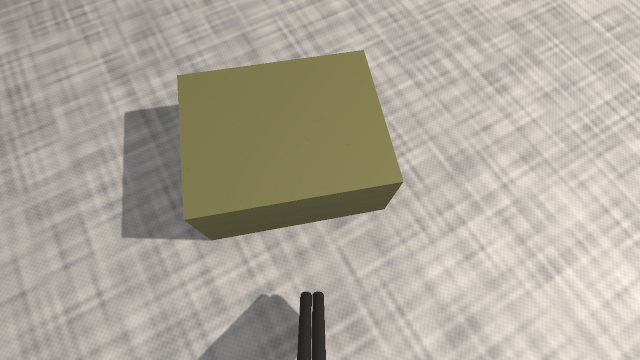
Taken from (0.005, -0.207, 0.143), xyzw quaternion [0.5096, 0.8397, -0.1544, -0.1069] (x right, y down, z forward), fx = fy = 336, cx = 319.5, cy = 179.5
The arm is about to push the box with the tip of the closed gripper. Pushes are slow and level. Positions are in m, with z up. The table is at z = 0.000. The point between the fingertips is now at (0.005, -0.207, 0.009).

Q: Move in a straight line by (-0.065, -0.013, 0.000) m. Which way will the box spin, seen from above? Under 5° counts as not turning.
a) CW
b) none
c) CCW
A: c

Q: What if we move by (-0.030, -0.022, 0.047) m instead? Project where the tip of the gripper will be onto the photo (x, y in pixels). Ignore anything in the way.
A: (293, 171)

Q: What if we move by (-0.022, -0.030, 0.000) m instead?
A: (270, 225)

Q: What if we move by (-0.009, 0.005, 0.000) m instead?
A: (335, 296)
